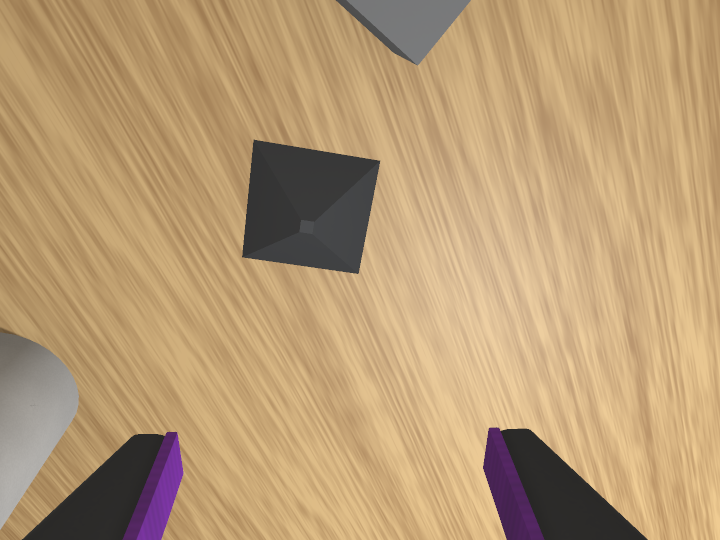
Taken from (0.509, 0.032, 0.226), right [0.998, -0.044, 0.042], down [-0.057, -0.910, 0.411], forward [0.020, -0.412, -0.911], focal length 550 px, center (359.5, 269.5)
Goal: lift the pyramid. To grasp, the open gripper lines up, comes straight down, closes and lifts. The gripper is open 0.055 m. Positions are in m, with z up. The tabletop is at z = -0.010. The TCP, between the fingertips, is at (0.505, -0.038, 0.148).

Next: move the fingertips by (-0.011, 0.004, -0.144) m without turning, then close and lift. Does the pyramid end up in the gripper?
No.

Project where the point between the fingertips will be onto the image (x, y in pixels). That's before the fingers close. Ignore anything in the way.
(307, 199)

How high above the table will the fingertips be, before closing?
0.014 m
